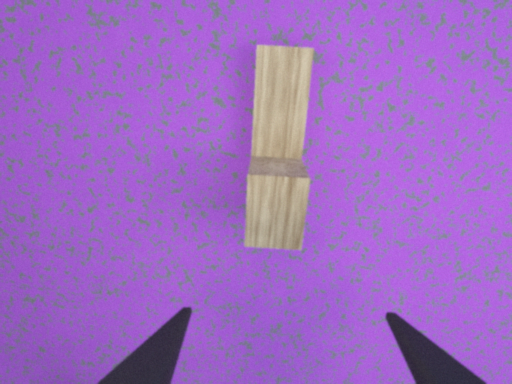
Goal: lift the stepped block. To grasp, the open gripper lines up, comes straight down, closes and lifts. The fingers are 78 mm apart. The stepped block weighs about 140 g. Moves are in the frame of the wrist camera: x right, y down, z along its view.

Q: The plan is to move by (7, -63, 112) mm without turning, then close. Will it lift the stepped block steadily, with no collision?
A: Yes
